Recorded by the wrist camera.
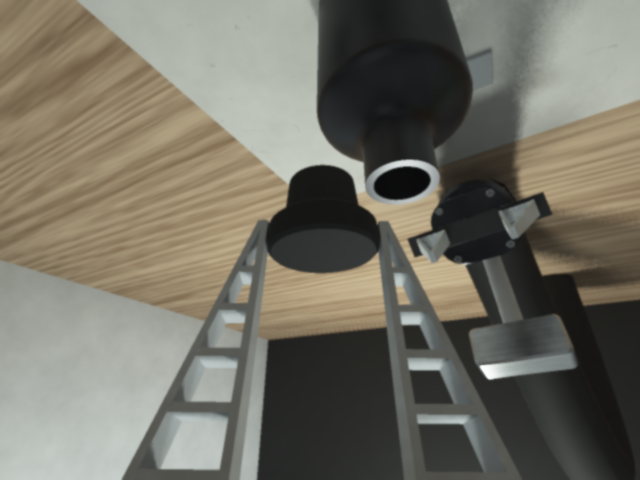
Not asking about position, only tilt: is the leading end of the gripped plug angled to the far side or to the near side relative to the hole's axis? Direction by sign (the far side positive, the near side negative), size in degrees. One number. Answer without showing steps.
-1
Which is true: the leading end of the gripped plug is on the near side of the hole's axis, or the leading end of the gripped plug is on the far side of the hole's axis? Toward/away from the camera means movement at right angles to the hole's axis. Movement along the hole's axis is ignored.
Near side
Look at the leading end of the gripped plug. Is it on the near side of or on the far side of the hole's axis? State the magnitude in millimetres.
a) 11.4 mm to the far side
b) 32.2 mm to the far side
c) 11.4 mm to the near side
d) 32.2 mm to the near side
d
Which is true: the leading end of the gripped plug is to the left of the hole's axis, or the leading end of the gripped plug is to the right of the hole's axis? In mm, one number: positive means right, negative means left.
-27.9
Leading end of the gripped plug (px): [321, 185]
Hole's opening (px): [401, 184]
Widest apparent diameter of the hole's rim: 58 px
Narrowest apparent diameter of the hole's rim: 33 px
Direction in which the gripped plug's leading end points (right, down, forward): [-0.02, -0.88, 0.47]
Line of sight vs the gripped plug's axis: 54°
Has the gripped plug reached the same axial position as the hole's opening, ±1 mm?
No
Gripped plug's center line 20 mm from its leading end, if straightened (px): [321, 243]
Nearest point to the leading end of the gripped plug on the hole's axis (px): [407, 229]
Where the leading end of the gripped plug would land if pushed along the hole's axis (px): [322, 135]
